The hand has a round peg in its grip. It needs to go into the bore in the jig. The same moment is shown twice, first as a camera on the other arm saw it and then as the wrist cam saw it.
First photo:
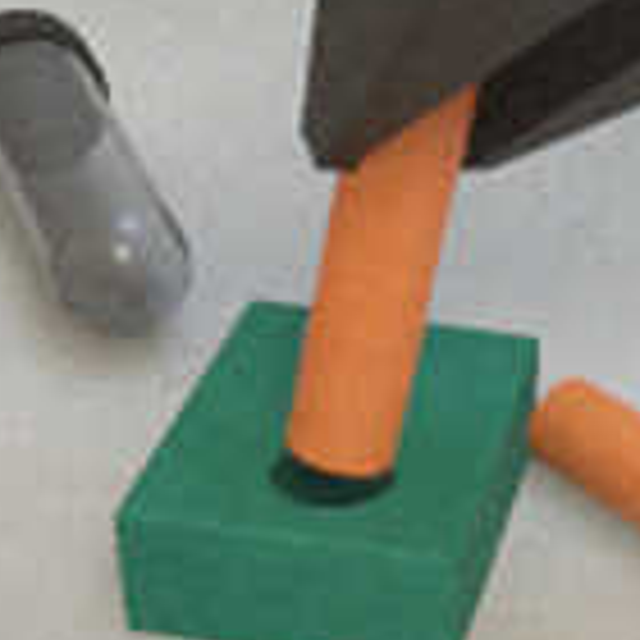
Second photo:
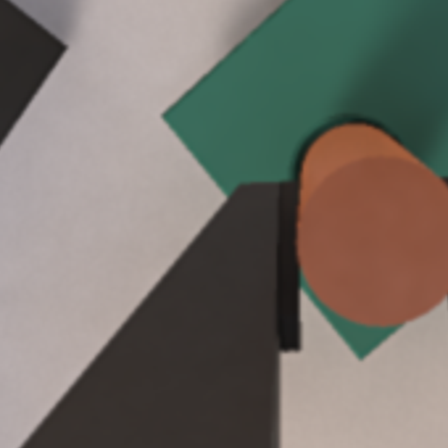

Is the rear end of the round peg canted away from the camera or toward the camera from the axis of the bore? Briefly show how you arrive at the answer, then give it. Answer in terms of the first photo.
If it were straight, the round peg would be seen about 58° from end-on
It's seen about 65° from end-on
Its rear end leans 65 - 58 = 7° away from the camera, so its leading end points toward the camera
Answer: Away
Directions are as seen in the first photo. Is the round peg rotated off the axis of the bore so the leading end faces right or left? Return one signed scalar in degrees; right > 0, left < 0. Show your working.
Leading end at (339, 448)
30 mm back along its center line: (392, 198)
If it were straight, that would be at (332, 204)
The difference has a component of 60.5 px right
At about 9.42 px/mm, that's 60.5 / 9.42 = 6.4 mm
Its rear end leans asin(6.4 / 30) = 12° that way, so its leading end points left
Answer: -12
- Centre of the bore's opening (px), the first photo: (331, 471)
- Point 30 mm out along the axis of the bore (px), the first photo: (323, 230)
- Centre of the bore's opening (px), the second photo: (349, 176)
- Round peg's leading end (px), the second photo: (355, 177)
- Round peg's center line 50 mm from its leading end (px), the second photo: (377, 230)
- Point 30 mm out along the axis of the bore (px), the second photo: (284, 195)
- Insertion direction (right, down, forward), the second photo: [0.24, 0.02, 0.97]
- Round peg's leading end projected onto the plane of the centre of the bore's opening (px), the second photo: (359, 176)
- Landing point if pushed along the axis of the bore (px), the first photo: (340, 468)
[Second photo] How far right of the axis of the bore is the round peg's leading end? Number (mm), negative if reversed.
1.2
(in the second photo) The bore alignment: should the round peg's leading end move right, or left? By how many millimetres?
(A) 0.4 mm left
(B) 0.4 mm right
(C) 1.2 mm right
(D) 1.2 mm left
D
